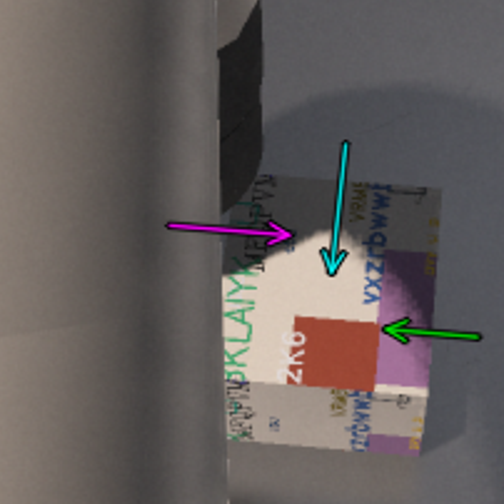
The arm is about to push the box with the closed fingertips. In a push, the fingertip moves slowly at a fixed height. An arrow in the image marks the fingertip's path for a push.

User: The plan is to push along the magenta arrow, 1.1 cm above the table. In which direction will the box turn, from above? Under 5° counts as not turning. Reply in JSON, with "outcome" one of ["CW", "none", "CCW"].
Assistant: {"outcome": "CW"}

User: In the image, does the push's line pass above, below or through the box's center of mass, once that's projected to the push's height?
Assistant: Above it

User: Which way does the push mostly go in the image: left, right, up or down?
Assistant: right

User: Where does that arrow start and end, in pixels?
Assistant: From (169, 225) to (289, 235)
